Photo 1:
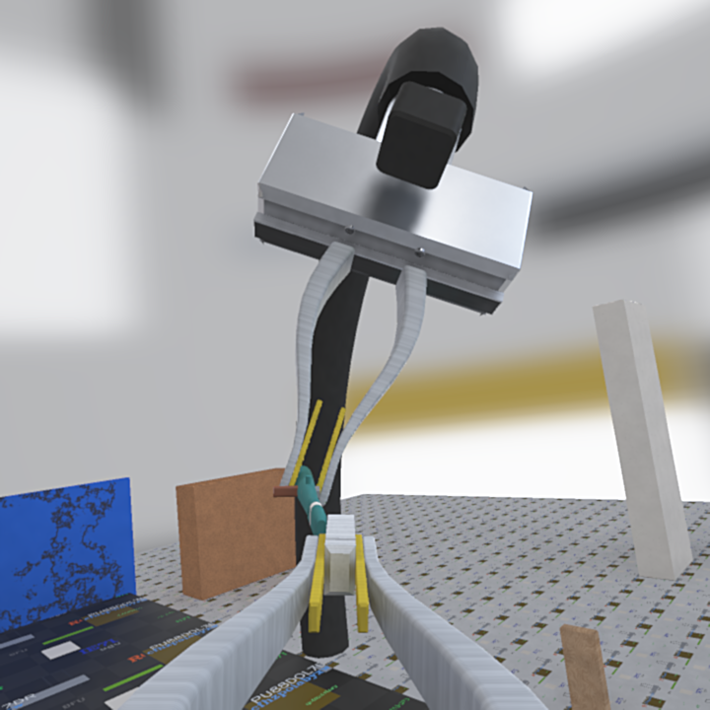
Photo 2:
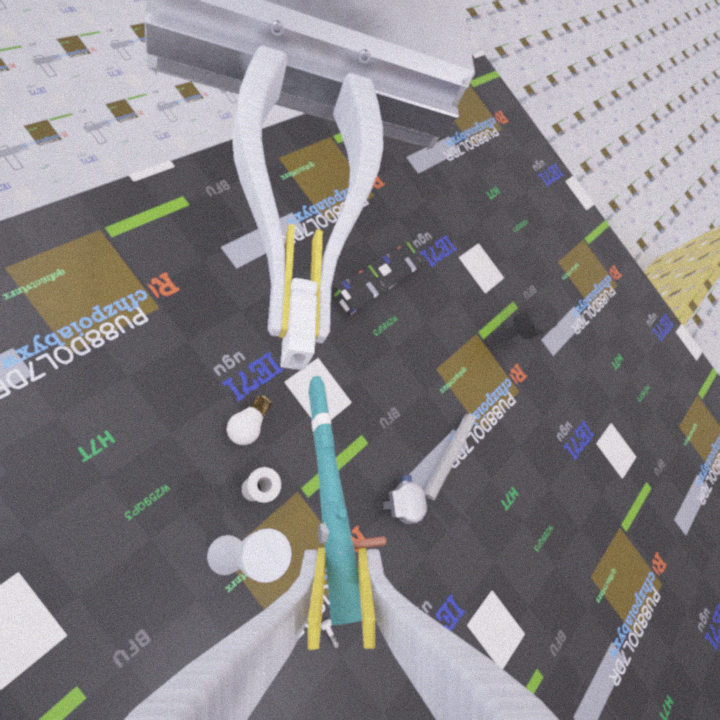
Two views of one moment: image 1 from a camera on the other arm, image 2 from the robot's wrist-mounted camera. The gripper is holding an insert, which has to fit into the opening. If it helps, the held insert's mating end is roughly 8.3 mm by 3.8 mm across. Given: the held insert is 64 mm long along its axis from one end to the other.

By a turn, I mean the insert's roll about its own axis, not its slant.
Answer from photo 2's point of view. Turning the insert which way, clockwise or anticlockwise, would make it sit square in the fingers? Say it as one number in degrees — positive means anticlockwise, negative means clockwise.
17
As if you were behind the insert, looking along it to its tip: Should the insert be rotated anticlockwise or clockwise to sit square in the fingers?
Anticlockwise
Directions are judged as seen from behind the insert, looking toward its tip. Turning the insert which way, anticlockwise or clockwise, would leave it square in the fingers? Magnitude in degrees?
Anticlockwise, 17°
